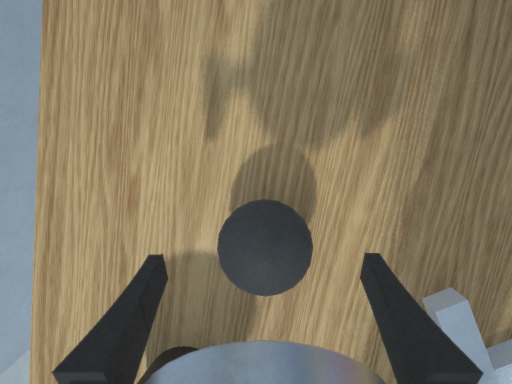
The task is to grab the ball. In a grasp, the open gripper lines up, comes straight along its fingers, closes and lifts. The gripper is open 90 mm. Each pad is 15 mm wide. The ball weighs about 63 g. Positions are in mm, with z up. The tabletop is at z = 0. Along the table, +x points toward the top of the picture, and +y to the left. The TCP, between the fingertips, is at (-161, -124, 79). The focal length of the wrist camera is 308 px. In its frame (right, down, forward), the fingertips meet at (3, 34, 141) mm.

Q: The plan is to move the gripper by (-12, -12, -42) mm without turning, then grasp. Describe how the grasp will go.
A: It's held firmly, and lifts cleanly.

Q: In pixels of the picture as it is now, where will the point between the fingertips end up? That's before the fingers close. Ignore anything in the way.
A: (283, 256)

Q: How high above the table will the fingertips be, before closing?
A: 36 mm

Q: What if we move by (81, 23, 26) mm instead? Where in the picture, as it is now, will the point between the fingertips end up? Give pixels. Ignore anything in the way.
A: (196, 66)

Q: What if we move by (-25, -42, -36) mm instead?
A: (334, 282)

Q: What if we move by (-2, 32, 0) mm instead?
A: (194, 268)

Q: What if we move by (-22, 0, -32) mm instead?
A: (262, 278)
